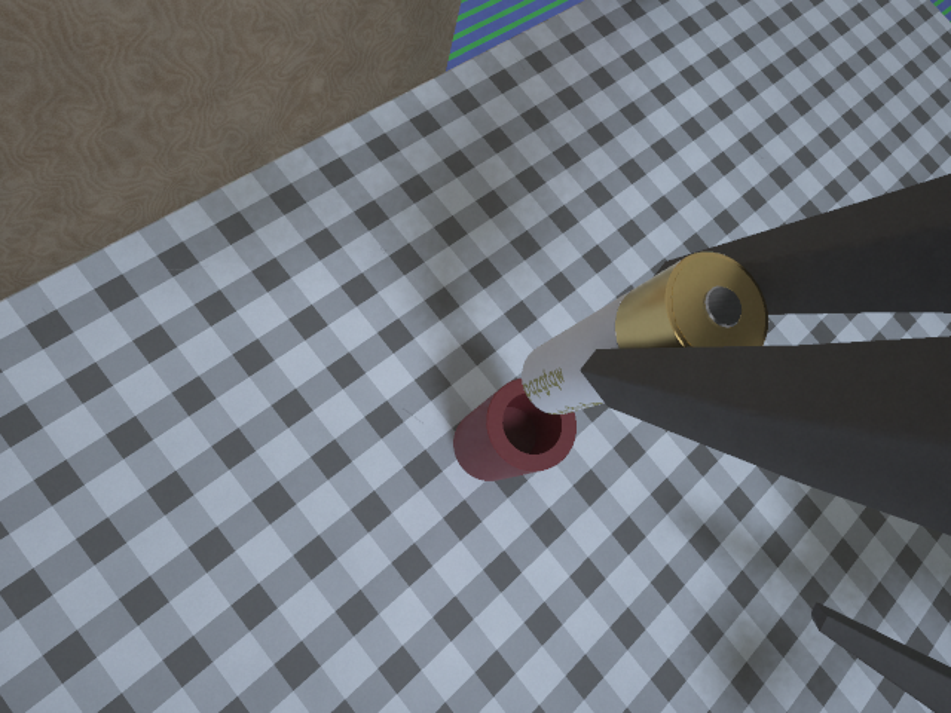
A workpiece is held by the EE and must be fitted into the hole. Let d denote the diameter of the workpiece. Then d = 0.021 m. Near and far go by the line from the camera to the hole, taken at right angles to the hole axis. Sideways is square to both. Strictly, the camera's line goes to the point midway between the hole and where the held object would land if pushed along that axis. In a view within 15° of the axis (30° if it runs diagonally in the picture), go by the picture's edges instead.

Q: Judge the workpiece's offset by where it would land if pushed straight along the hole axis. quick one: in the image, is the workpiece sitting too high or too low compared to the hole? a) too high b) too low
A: a
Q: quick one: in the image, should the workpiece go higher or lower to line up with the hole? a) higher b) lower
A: b
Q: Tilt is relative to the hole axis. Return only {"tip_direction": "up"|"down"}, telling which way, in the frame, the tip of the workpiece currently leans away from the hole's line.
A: {"tip_direction": "up"}
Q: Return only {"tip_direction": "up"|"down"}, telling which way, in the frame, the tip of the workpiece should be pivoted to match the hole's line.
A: {"tip_direction": "down"}
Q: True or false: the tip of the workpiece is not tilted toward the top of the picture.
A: False
